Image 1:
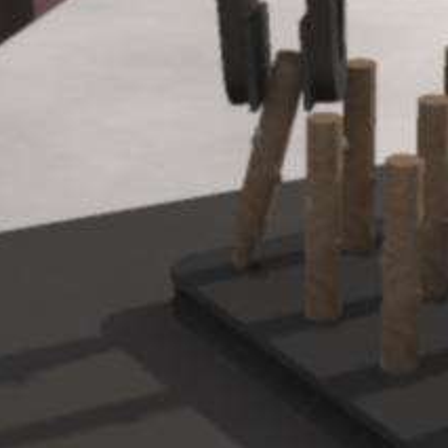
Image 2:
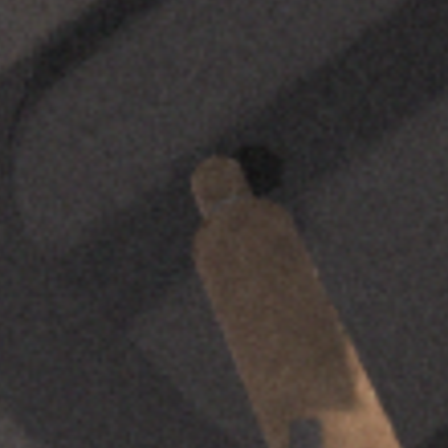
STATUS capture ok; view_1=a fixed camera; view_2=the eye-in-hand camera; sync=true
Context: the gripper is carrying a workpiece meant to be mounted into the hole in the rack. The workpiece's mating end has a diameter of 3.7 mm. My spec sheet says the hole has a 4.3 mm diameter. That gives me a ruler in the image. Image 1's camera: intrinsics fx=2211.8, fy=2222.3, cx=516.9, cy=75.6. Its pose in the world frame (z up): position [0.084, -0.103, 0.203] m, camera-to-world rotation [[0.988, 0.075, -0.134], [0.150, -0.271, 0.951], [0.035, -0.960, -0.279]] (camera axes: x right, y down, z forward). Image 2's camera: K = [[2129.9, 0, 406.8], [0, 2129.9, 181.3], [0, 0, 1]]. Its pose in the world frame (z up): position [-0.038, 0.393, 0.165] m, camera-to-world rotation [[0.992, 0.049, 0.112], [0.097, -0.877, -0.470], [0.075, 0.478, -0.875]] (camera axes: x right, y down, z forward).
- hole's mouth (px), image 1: (252, 266)
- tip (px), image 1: (240, 263)
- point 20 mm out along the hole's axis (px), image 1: (253, 176)
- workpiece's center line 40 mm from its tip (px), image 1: (282, 96)
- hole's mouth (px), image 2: (254, 171)
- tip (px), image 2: (215, 177)
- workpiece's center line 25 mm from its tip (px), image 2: (314, 403)
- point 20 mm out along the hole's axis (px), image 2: (257, 323)
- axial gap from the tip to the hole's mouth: 0.0006 m
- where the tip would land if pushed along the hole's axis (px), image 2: (215, 173)
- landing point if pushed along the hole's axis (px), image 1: (240, 266)

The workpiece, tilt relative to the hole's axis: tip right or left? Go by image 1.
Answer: left

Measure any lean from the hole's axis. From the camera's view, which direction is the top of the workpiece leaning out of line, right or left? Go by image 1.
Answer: Right

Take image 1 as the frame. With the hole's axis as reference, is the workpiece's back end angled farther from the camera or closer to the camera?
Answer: closer

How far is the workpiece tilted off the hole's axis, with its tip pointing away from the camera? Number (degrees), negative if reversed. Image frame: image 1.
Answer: 9.1

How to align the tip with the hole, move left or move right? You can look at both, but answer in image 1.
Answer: right

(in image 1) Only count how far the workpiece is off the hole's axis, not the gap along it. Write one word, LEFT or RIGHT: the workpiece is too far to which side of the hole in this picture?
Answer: LEFT

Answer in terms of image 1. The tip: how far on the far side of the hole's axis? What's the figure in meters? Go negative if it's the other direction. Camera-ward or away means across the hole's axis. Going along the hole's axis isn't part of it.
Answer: 0.0004

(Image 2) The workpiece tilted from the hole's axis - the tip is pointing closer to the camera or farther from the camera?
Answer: closer

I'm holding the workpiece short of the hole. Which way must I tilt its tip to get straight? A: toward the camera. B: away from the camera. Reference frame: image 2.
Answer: B
